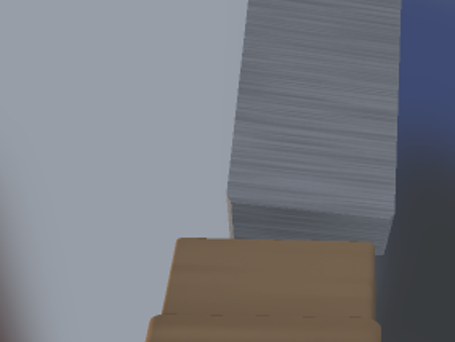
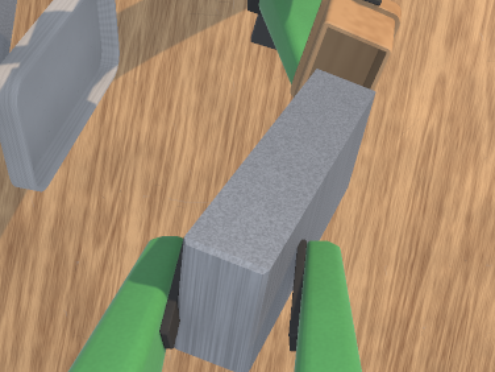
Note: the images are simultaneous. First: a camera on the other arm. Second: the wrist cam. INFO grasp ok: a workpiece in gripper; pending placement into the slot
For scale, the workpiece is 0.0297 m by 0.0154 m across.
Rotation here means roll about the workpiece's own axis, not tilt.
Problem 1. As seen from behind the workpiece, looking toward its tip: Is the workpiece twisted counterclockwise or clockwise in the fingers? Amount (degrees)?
clockwise, 12.5°
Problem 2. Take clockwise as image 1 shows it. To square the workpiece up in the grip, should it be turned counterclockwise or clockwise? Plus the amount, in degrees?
clockwise, 12.5°
